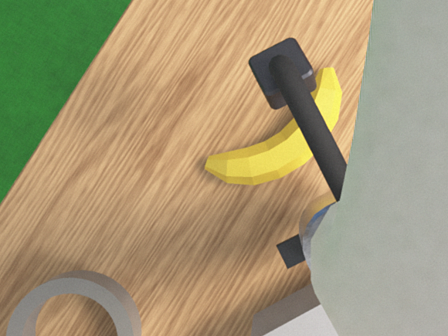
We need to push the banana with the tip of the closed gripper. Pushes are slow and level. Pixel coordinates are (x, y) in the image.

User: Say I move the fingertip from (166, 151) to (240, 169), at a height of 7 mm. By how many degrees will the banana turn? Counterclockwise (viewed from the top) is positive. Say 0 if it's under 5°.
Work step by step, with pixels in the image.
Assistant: In the image, it goes mostly right.
The center of mass is at (286, 140).
The push's line passes below the center of mass.
Pushing right, below the center of mass, turns it counterclockwise.
Answer: 13
